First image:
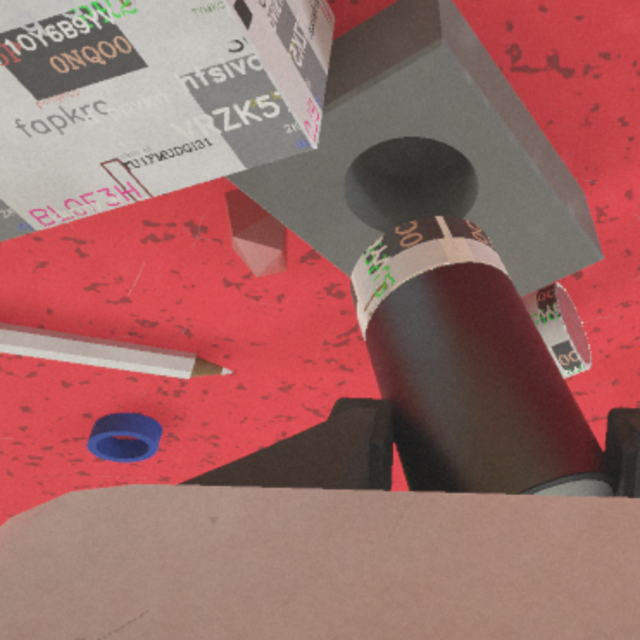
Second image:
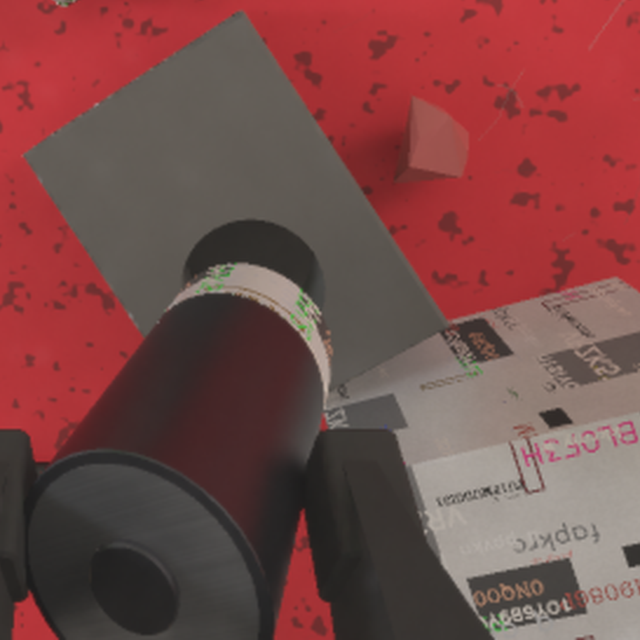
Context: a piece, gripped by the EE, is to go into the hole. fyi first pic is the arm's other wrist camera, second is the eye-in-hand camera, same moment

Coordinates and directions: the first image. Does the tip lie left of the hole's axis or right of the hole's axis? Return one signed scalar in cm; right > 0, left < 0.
0.2
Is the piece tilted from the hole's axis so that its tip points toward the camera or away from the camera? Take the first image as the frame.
away
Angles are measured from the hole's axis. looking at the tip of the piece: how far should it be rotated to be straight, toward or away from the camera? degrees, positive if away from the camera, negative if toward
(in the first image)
-2°
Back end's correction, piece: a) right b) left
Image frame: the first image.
b
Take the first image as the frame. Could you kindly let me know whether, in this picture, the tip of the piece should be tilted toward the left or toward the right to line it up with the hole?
The tip should be tilted toward the right.
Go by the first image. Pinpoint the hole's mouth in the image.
(412, 190)
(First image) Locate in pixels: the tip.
(423, 271)
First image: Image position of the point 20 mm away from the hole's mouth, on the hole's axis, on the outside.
(413, 247)
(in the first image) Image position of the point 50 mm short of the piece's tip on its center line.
(506, 472)
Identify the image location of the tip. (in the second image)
(248, 342)
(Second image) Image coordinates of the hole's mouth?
(252, 288)
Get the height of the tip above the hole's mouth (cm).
2.8 cm
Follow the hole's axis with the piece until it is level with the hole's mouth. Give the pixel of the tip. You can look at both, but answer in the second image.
(243, 288)
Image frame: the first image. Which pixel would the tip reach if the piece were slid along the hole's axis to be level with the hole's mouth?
(420, 189)
